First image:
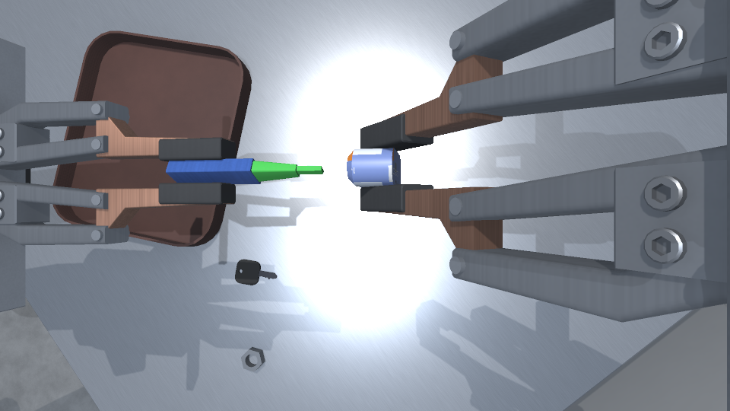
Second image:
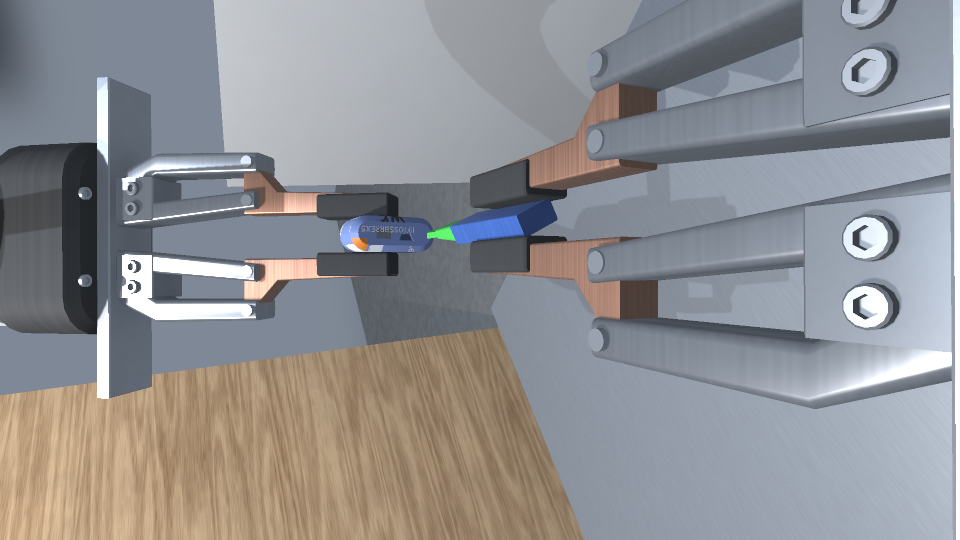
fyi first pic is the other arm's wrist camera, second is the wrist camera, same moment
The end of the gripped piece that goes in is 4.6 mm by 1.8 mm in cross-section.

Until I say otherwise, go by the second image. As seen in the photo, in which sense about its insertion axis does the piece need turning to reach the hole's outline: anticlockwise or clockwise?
clockwise
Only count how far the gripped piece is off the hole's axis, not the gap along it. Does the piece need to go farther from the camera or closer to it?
Closer to the camera, by 3.6 mm.
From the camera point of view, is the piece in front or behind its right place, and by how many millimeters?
Behind, 3.6 mm
